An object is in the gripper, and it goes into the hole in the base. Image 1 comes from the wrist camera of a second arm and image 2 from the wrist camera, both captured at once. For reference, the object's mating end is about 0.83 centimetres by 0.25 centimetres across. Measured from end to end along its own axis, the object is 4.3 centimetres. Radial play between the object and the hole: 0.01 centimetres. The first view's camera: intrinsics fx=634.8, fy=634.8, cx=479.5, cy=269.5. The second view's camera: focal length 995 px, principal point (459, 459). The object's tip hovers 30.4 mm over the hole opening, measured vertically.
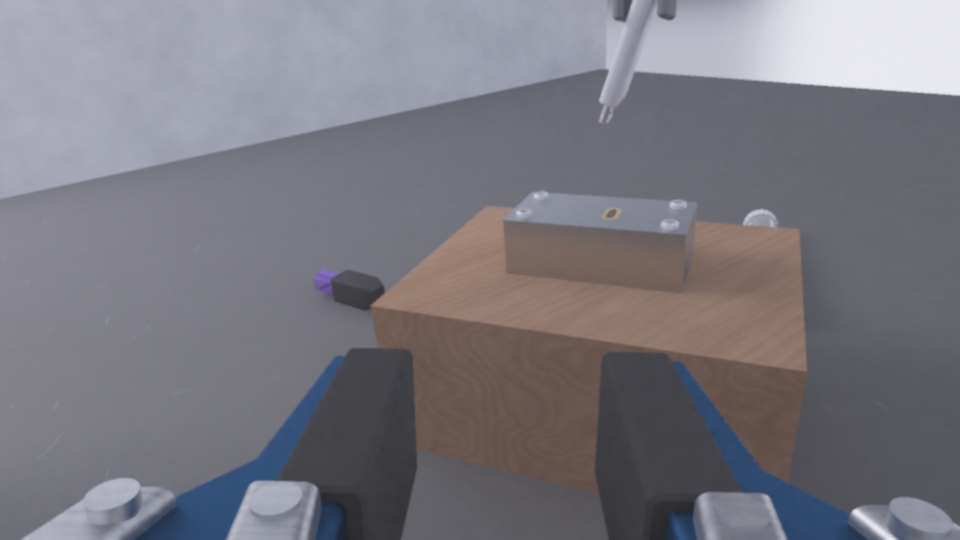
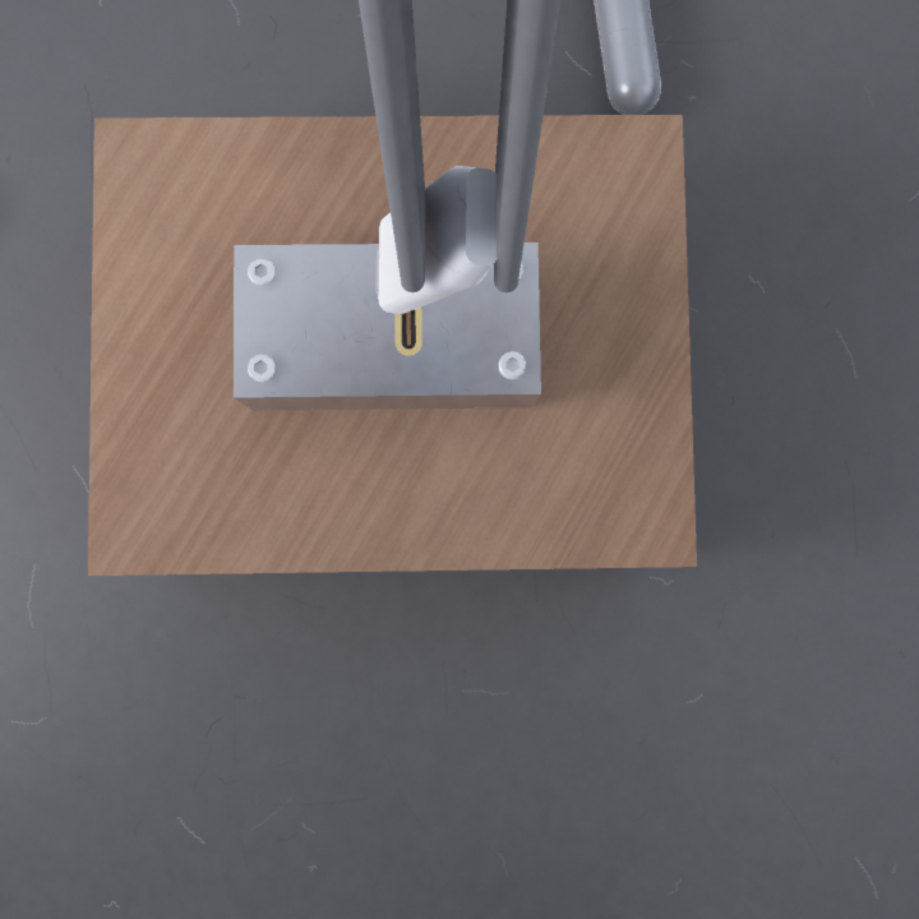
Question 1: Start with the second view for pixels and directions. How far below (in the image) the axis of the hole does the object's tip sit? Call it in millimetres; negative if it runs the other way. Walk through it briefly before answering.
Lower end at (383, 271), hole at (408, 327)
Gap along the axis ≈ 30.4 mm
Pushed straight in, it lands at (392, 313)
Its miss has a component of 13.7 px toward the top of the picture
Scale that way ≈ 5.11 px/mm
Offset = 13.7 / 5.11 = 2.7 mm
Answer: -2.7

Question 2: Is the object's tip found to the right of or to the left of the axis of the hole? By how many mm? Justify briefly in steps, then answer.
Lower end at (383, 271), hole at (408, 327)
Gap along the axis ≈ 30.4 mm
Pushed straight in, it lands at (392, 313)
Its miss has a component of 16.5 px to the left
Scale that way ≈ 5.19 px/mm
Offset = 16.5 / 5.19 = 3.2 mm
Answer: Left, 3.2 mm

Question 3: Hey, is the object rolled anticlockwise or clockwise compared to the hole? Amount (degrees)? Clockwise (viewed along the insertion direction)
Clockwise, 1°

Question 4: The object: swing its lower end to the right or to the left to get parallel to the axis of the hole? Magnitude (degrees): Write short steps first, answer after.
Lower end at (383, 271)
30 mm back along its center line: (445, 237)
If it were straight, that would be at (369, 212)
The difference has a component of 75.3 px to the right
At about 7.5 px/mm, that's 75.3 / 7.5 = 10.0 mm
Its back end leans asin(10.0 / 30) = 19° that way, so its lower end points to the left
Answer: Right, 19°

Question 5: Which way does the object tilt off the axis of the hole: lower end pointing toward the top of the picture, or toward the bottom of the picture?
Up

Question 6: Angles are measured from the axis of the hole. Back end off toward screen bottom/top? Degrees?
Toward screen bottom, 5°
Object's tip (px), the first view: (605, 119)
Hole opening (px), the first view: (611, 213)
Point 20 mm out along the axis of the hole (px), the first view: (612, 154)
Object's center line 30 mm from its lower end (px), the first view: (638, 24)
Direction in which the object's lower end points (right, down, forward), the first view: [-0.20, 0.77, 0.60]
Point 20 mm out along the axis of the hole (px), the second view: (404, 303)
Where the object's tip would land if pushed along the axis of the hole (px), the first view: (604, 210)

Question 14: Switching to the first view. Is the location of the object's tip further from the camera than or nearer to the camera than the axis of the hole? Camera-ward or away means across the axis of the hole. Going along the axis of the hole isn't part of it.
Further
